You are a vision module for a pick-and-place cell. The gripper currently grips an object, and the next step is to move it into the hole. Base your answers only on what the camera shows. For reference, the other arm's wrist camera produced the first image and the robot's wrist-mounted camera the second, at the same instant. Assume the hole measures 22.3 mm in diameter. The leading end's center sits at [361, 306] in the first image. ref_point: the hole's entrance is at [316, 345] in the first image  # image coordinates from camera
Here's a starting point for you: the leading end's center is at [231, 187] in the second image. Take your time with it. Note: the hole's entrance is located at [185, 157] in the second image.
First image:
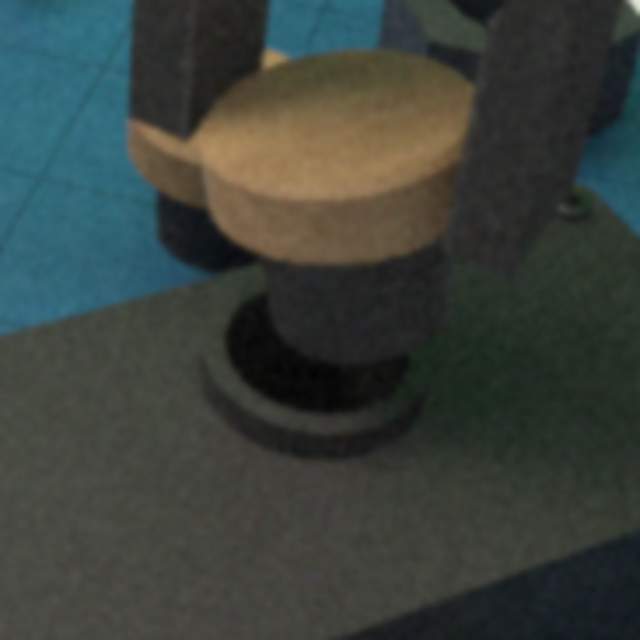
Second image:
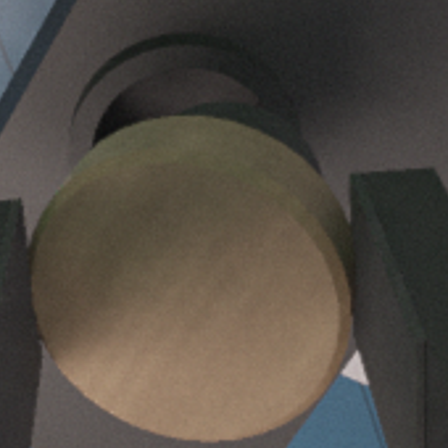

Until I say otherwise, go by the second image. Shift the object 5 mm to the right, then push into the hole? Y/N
No. That move goes the wrong way. Tilt the object's back end 14.1 degrees to the right, pivoting on its leading end. Shift the object 5 mm to the left. Then push it straight in.
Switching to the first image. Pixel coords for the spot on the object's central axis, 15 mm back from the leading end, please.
[348, 198]
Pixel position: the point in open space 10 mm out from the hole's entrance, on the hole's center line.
[325, 284]
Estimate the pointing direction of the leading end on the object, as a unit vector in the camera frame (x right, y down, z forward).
[0.16, 0.85, 0.51]
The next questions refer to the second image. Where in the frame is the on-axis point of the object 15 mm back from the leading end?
[204, 250]
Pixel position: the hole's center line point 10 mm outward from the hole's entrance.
[188, 193]
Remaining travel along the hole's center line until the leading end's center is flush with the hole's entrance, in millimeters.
9 mm
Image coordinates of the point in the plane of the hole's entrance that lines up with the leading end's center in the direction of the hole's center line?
[225, 154]
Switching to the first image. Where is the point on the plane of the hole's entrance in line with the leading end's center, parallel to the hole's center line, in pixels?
[352, 362]
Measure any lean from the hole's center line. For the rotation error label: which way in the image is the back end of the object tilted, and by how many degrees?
Left, 13.0°
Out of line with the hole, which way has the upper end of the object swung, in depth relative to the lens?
Away from the lens
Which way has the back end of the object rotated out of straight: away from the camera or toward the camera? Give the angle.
Away from the camera, 5.6°
